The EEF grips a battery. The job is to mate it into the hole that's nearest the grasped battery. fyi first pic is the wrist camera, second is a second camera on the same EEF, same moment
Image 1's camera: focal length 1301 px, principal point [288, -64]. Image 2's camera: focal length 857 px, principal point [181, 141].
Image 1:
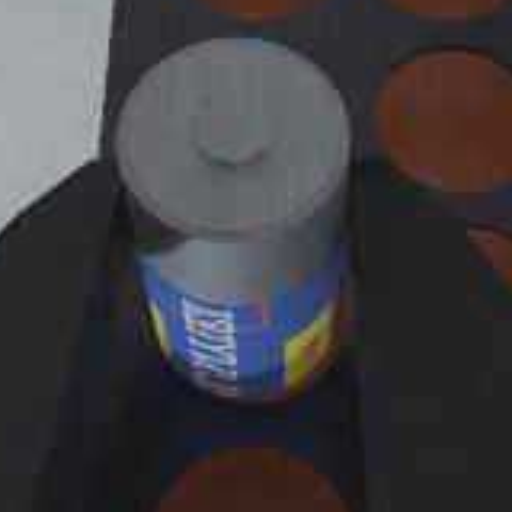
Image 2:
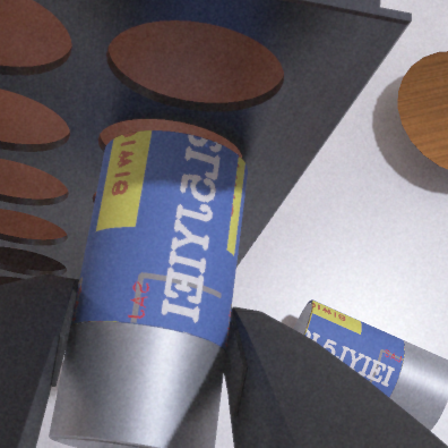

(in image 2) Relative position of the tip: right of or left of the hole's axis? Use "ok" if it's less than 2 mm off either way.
ok
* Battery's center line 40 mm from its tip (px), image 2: [140, 387]
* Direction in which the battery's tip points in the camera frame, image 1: [0.00, 0.61, 0.79]
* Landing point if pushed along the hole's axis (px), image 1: [245, 310]

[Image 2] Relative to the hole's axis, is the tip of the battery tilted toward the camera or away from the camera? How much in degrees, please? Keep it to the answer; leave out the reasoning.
0°
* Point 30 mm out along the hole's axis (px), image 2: [143, 315]
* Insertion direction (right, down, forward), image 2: [0.14, -0.90, 0.41]
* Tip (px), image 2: [176, 161]
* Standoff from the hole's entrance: 1 mm
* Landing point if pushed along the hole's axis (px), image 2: [177, 153]
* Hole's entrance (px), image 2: [170, 152]
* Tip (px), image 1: [245, 306]
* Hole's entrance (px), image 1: [255, 309]
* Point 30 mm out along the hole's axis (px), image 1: [250, 217]
